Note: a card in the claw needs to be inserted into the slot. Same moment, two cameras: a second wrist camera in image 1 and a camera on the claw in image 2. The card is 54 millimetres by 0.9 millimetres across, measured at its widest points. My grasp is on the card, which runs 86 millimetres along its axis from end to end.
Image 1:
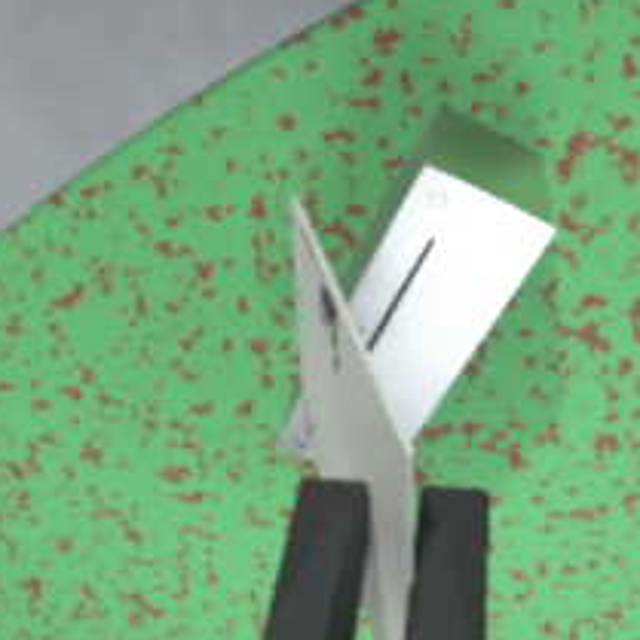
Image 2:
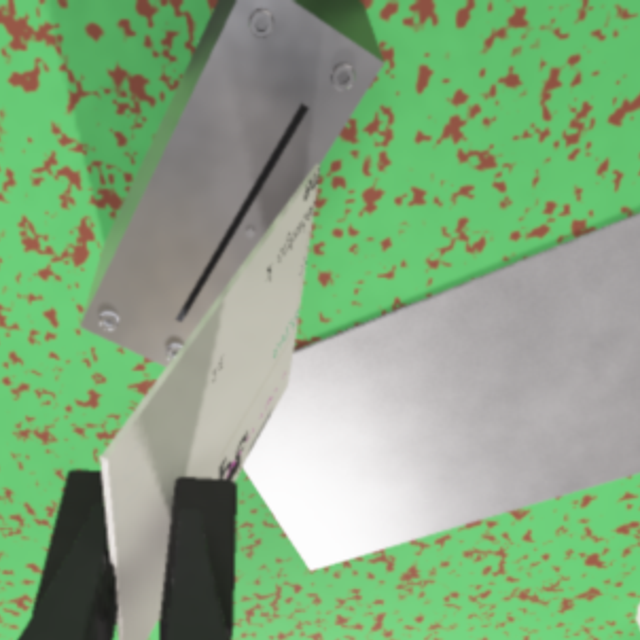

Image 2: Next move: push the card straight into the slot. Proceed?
Not yet. Tilt the card's tail end 20 deg to the right, pivoting on its tip. Twist it 25 deg clockwise, as seen from its tail end. Move the card 14 mm to the left and 11 mm toward the viewer. Then guide it straight in.
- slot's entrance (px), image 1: (376, 336)
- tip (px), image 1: (299, 318)
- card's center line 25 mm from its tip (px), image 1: (321, 379)
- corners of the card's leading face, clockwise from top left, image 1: (291, 203), (296, 202), (307, 419), (303, 420)
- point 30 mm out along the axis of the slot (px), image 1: (358, 420)
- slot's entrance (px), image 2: (235, 224)
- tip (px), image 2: (300, 287)
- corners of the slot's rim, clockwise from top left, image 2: (299, 106), (307, 110), (183, 320), (176, 317)
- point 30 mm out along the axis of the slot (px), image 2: (231, 297)
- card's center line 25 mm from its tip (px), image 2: (260, 353)
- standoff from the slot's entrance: 8 mm
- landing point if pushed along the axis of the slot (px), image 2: (299, 268)
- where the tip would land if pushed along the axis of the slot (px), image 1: (306, 297)
